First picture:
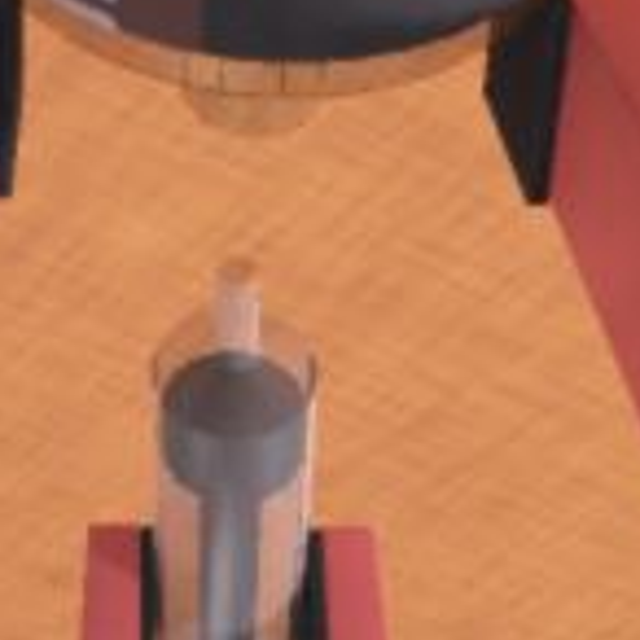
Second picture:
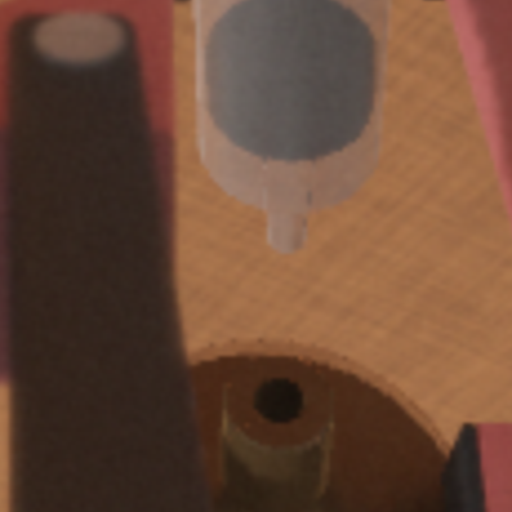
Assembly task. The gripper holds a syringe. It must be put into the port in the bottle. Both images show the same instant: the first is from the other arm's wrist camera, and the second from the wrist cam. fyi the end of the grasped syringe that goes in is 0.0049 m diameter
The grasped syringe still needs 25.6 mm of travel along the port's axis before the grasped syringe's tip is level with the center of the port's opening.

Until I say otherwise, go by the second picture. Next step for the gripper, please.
Tilt the syringe's rear end 2° to the far side, pivoting on its tip. Move the syringe 2 mm to the near side. Then slide it straight in.
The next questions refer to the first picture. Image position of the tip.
(236, 270)
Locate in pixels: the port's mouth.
(250, 92)
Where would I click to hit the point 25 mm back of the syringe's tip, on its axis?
(232, 429)
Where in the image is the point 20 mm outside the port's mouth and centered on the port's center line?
(238, 244)
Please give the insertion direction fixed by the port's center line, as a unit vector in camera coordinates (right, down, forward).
[0.01, -0.76, -0.65]
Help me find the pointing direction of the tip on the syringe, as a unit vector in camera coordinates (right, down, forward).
[-0.02, -0.78, -0.62]
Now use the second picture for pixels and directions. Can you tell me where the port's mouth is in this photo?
(278, 400)
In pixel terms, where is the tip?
(286, 237)
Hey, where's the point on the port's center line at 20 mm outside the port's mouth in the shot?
(287, 285)
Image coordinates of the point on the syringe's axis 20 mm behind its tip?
(289, 105)
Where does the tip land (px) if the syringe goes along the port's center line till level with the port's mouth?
(276, 387)
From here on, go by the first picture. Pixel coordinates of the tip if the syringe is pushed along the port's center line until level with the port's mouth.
(252, 80)
